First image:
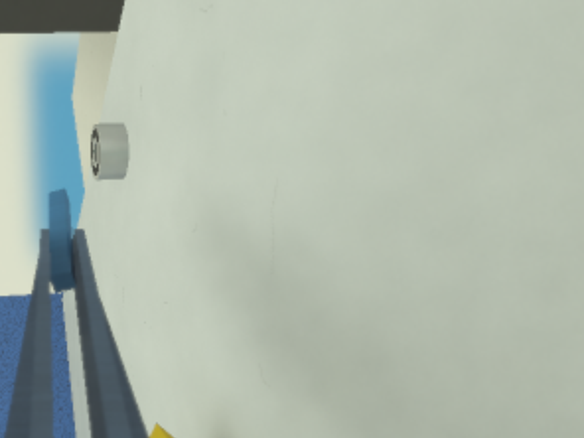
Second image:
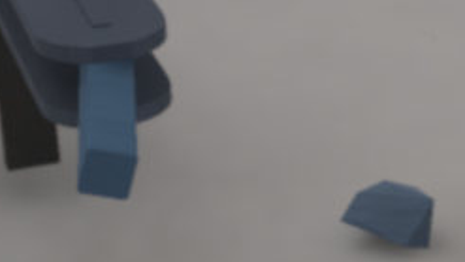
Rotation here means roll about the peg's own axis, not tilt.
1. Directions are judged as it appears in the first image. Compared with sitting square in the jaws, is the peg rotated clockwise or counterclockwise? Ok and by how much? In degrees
counterclockwise, 17 deg
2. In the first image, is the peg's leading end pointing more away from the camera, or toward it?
away
